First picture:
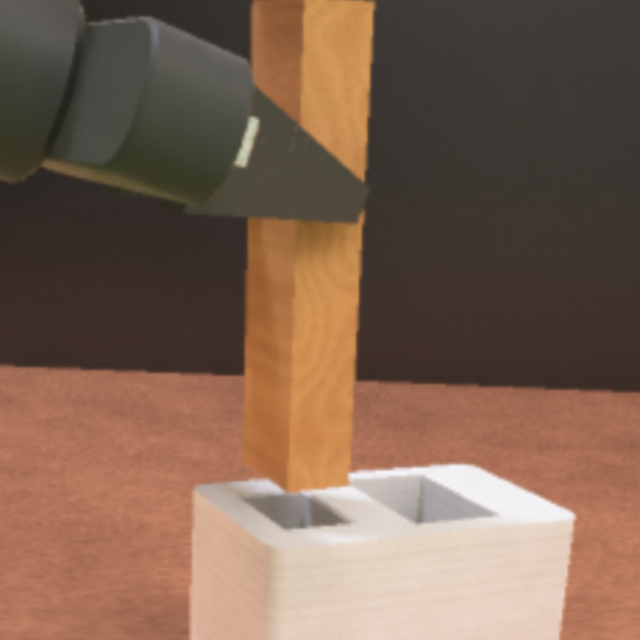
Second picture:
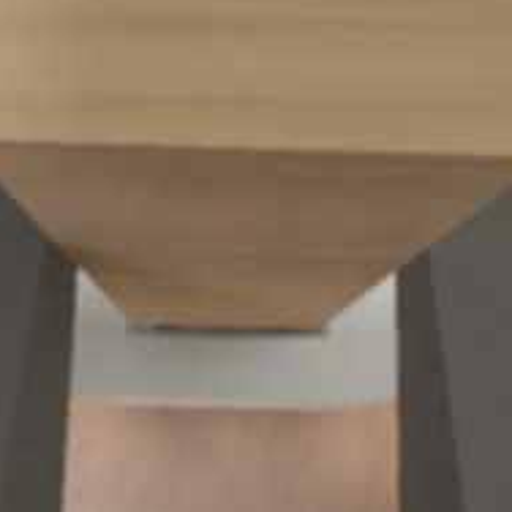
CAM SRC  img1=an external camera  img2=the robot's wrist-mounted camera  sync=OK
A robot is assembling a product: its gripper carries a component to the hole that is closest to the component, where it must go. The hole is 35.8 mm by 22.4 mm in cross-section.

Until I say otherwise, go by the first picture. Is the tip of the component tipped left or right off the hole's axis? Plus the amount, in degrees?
1 deg right
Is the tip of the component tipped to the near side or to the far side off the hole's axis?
far side
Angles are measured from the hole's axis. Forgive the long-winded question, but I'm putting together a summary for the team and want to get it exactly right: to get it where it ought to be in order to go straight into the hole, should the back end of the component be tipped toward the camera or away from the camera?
Away
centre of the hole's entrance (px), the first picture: (295, 508)
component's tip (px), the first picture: (294, 473)
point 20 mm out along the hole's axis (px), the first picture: (298, 445)
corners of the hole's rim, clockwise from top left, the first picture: (239, 495), (302, 489), (353, 522), (286, 528)
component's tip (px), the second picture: (227, 269)
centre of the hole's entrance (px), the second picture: (229, 274)
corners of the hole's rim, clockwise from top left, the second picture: (137, 214), (324, 219), (323, 336), (132, 332)
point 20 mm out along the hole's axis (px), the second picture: (229, 257)
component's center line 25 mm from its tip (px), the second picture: (230, 249)
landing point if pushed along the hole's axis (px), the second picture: (228, 278)
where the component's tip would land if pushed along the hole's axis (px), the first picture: (292, 508)
